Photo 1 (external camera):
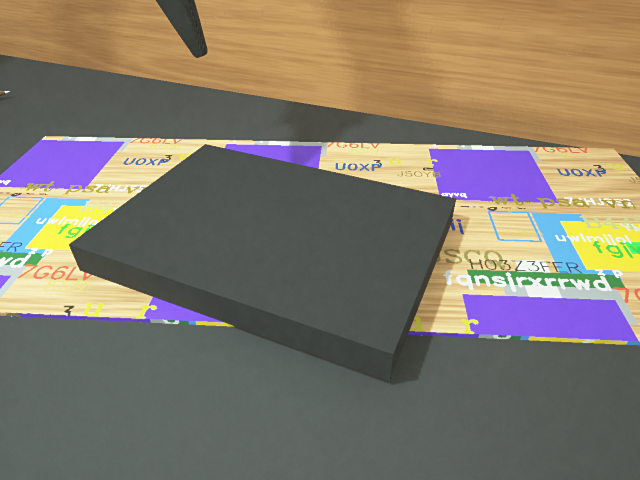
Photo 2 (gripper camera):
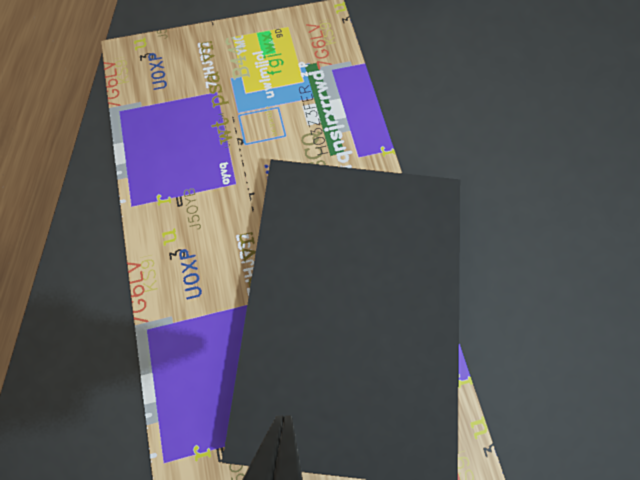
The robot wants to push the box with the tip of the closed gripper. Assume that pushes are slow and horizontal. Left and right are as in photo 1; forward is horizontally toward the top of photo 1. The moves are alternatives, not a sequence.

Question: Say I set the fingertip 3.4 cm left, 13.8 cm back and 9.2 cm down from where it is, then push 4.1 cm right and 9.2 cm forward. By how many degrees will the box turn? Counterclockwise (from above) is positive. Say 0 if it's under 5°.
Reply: -21

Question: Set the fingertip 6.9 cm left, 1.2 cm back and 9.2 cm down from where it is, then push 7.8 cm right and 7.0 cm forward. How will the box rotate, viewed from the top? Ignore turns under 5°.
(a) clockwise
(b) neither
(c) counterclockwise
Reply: a

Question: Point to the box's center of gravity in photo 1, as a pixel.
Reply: (274, 233)

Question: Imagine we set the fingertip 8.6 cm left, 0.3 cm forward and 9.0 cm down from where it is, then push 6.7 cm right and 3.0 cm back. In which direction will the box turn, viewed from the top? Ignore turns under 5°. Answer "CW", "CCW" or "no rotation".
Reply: no rotation

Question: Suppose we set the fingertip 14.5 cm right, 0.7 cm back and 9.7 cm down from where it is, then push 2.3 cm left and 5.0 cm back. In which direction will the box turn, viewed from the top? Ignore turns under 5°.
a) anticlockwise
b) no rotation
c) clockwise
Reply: c

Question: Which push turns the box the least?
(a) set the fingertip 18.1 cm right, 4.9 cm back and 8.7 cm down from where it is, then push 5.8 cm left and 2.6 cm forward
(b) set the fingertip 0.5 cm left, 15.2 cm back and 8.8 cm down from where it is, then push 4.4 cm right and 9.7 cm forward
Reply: (b)

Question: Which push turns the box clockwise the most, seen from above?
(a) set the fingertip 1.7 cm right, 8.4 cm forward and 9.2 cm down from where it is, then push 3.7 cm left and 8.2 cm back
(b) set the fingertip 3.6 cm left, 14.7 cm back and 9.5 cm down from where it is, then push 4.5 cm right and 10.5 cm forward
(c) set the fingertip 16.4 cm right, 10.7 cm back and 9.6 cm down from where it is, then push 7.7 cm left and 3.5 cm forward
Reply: (b)

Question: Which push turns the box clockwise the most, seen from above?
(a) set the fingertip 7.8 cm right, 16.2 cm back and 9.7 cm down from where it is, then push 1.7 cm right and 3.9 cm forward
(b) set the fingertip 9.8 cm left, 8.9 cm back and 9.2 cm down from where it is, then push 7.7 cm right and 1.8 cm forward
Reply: (b)

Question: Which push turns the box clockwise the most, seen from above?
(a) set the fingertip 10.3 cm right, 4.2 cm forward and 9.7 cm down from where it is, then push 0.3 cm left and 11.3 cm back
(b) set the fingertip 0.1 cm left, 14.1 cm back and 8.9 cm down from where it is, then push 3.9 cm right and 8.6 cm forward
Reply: (a)
